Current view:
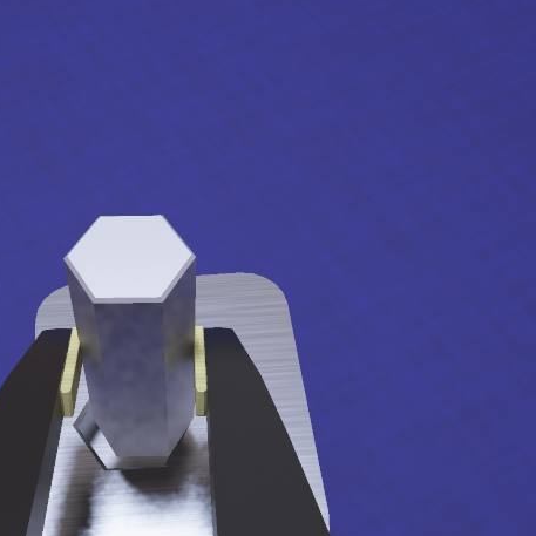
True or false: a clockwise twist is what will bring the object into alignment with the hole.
False
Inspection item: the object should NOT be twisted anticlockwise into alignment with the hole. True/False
False
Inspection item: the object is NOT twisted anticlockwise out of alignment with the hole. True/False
True
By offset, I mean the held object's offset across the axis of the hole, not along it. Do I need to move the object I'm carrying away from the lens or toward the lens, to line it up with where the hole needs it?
I need to move it away from the lens.
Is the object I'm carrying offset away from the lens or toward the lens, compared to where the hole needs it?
It's offset toward the lens.
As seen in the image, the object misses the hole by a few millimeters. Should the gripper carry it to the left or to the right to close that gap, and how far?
To the left, 2.3 mm
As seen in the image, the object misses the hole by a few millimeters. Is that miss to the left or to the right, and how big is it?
To the right, 2.3 mm
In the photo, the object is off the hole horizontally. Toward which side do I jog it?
The left side
